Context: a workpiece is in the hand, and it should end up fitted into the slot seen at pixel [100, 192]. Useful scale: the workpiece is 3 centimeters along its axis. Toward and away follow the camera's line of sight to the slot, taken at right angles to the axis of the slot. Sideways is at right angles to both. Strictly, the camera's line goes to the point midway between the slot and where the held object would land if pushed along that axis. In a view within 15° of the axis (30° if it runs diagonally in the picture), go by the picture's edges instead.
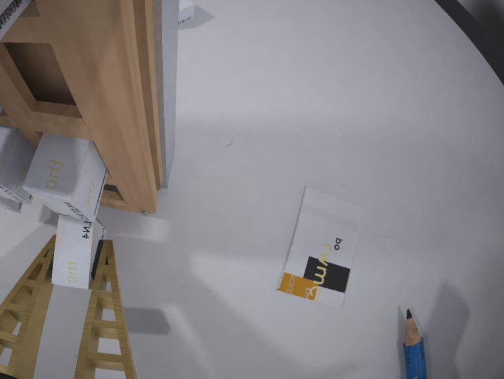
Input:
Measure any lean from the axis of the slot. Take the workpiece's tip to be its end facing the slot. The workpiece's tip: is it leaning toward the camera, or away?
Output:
away
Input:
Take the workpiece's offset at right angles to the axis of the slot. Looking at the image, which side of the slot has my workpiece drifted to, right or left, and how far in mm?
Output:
Left, 3.6 mm
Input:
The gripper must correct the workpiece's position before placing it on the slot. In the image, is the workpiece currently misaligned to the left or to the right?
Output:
To the left
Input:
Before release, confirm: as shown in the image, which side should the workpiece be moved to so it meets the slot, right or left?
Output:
Right
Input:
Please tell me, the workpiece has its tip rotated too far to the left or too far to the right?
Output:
Too far to the left.
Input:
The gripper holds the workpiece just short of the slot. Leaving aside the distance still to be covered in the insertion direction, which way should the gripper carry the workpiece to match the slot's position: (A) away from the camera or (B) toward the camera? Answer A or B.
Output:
B
